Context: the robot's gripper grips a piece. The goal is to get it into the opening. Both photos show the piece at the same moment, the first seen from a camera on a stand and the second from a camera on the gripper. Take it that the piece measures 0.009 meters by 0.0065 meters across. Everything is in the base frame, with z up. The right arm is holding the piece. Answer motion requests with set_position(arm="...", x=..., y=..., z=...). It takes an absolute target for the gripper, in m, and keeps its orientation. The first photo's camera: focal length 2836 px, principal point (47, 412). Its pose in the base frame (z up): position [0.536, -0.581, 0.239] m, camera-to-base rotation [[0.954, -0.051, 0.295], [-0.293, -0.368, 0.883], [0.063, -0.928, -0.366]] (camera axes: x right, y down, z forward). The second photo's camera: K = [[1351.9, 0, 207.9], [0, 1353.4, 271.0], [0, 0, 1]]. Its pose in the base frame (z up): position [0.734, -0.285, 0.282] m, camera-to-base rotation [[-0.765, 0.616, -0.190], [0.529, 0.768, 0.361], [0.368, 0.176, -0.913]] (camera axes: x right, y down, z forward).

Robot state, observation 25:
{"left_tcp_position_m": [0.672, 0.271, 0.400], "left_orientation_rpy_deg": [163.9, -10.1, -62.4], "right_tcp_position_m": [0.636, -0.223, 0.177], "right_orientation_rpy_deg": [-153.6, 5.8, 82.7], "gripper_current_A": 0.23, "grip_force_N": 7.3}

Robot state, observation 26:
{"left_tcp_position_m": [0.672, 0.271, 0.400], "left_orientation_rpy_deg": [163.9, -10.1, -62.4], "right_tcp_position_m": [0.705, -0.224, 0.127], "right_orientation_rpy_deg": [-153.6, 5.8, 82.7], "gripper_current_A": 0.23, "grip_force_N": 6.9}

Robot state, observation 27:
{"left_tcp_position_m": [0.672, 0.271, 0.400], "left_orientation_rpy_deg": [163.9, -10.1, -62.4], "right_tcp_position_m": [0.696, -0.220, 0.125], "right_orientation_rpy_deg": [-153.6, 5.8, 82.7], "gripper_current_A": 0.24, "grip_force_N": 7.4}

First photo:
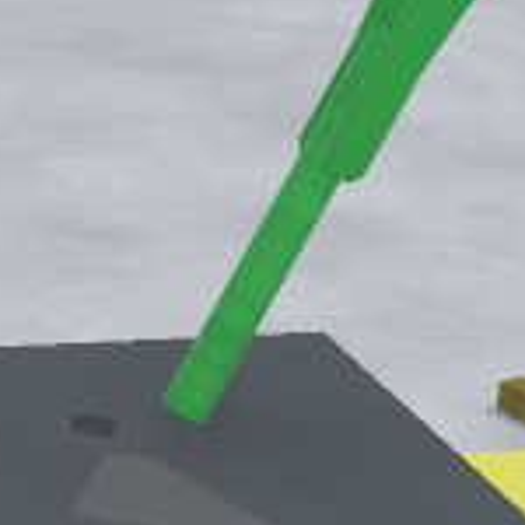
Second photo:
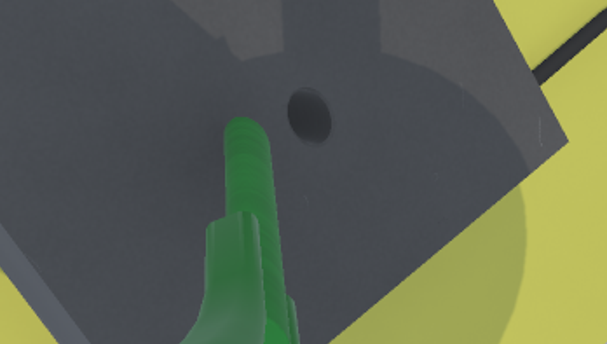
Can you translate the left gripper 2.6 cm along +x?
set_position(arm="left", x=0.698, y=0.271, z=0.400)

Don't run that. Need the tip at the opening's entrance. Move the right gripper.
set_position(arm="right", x=0.684, y=-0.216, z=0.122)
